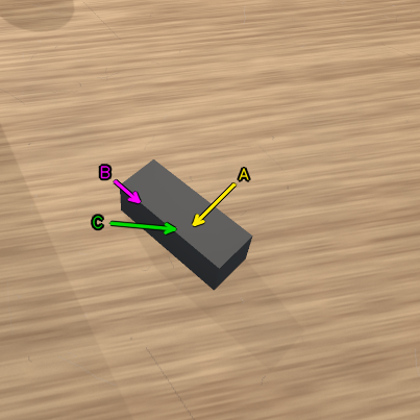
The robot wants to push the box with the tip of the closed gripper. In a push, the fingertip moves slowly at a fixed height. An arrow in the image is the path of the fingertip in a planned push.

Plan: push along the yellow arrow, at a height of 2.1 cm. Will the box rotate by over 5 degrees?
Yes.
